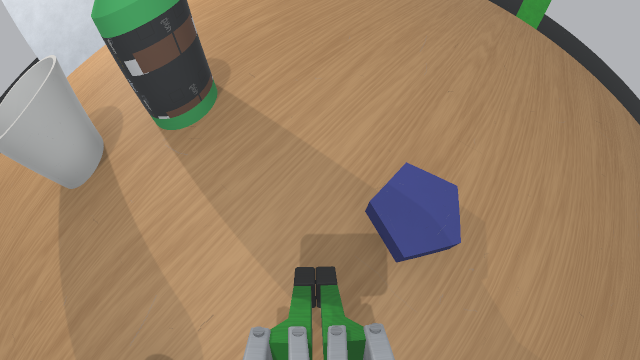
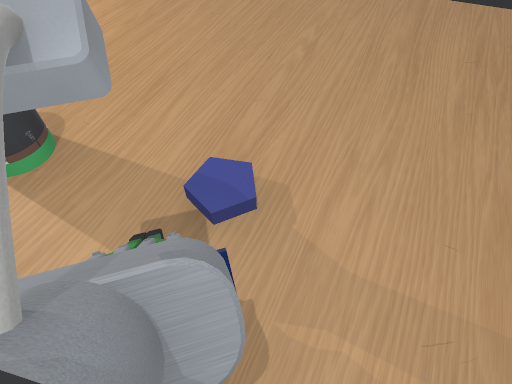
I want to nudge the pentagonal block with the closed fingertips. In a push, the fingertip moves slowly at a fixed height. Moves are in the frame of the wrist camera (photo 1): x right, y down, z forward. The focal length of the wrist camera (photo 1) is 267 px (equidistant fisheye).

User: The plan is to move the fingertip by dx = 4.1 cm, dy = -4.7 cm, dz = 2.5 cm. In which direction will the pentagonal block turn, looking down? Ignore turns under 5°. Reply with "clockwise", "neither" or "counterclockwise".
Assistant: clockwise

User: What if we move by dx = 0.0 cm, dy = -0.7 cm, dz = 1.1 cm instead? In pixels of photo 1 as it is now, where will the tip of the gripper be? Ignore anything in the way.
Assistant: (315, 261)
